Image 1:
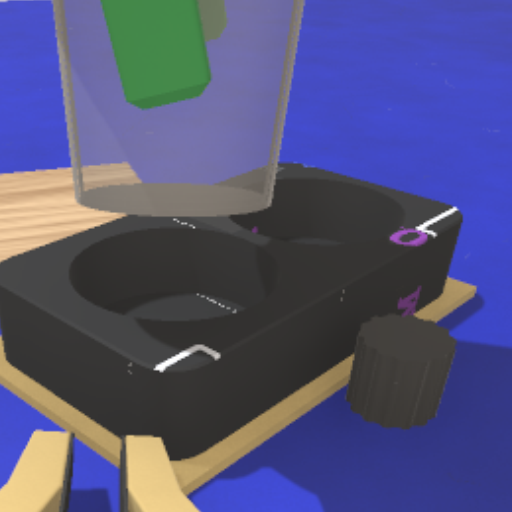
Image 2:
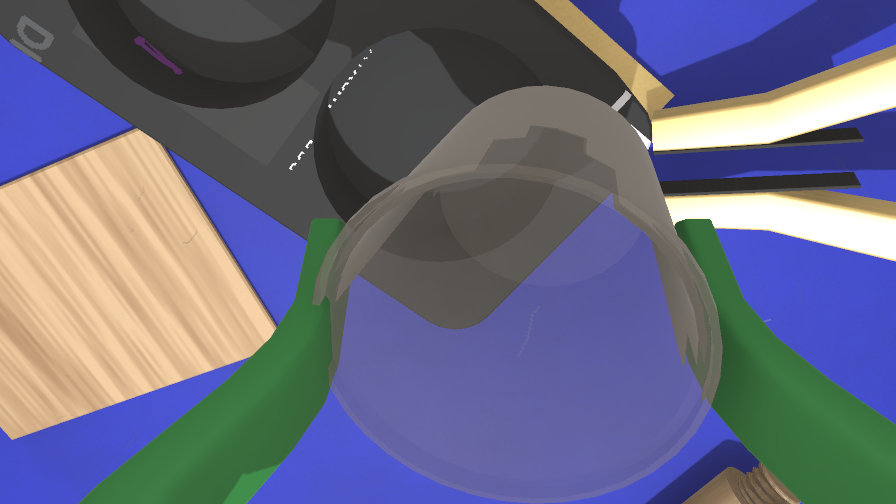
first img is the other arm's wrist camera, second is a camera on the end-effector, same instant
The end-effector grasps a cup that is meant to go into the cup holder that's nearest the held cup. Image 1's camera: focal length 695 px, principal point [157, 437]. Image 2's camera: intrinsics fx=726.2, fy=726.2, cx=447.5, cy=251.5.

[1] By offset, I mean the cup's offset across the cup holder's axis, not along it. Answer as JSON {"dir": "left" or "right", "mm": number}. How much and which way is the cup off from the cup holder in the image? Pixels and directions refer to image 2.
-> {"dir": "right", "mm": 20}
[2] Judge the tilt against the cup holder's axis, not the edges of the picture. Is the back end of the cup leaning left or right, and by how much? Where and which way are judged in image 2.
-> Left, 12°
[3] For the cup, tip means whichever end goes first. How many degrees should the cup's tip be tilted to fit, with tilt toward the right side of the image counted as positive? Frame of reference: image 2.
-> -12°
